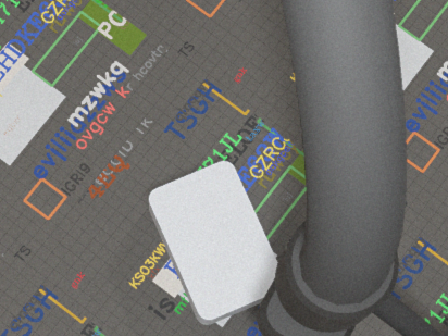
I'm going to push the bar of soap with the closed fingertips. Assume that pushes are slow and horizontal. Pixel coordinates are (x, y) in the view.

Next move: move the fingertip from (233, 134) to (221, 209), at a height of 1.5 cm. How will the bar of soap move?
It slides along with almost no turn.

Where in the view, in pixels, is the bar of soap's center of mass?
(215, 243)

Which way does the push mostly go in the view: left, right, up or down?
down
